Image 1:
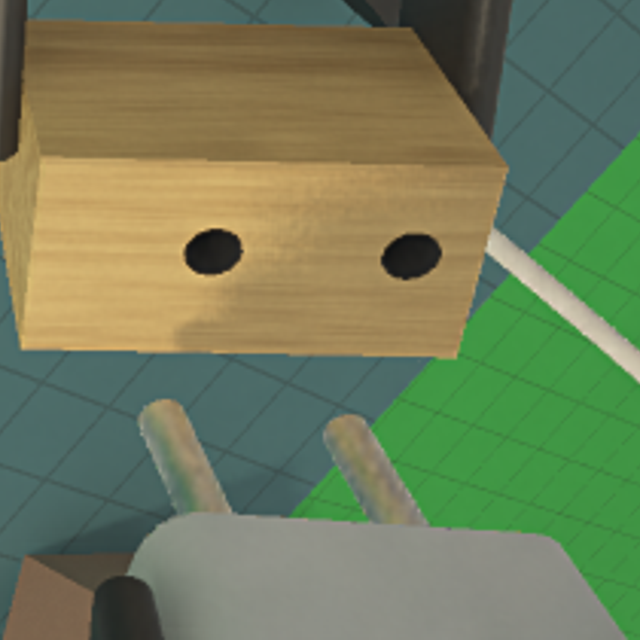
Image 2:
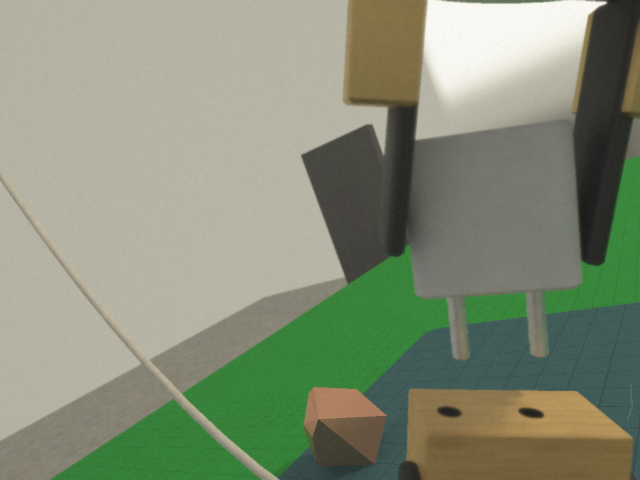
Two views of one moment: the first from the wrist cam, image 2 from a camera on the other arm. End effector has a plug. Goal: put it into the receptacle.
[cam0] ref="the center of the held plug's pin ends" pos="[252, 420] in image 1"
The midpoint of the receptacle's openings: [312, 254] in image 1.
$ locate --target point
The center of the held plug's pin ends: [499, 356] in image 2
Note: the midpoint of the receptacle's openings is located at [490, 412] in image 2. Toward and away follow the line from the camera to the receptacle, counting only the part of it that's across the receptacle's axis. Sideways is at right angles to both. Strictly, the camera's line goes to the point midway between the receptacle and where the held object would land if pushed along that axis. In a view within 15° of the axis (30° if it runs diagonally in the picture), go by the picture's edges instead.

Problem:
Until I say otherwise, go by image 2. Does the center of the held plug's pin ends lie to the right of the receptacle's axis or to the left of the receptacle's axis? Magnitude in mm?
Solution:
right, 1.5 mm

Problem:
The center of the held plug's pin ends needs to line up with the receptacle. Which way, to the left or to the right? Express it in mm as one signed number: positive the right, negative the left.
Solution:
-1.5

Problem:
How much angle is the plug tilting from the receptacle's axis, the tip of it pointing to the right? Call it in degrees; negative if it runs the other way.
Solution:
7

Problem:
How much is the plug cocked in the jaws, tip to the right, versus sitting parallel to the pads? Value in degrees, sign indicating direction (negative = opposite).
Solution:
10

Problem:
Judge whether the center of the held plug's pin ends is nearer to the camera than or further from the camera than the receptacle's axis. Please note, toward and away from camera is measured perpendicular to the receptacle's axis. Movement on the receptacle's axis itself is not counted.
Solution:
further

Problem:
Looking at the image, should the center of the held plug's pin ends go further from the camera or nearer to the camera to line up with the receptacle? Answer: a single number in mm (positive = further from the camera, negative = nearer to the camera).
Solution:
-13.9

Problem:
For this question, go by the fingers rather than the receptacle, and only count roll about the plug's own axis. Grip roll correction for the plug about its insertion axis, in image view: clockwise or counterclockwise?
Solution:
counterclockwise

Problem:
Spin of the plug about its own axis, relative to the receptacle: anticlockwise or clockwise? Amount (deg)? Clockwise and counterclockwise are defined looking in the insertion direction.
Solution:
clockwise, 12°

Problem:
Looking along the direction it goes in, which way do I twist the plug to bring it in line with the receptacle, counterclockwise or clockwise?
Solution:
Twist it 12° counterclockwise.
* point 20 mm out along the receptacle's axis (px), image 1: [383, 408]
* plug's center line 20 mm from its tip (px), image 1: [347, 601]
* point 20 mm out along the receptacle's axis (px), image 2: [494, 328]
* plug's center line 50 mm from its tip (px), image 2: [483, 160]
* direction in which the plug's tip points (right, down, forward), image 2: [0.12, 0.99, 0.11]
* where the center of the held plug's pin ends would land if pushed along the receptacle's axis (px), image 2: [498, 389]
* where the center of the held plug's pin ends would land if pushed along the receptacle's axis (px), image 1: [228, 353]

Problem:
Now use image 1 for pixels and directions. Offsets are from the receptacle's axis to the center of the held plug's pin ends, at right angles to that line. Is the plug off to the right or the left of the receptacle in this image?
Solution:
The left

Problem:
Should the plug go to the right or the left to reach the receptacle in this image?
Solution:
The right
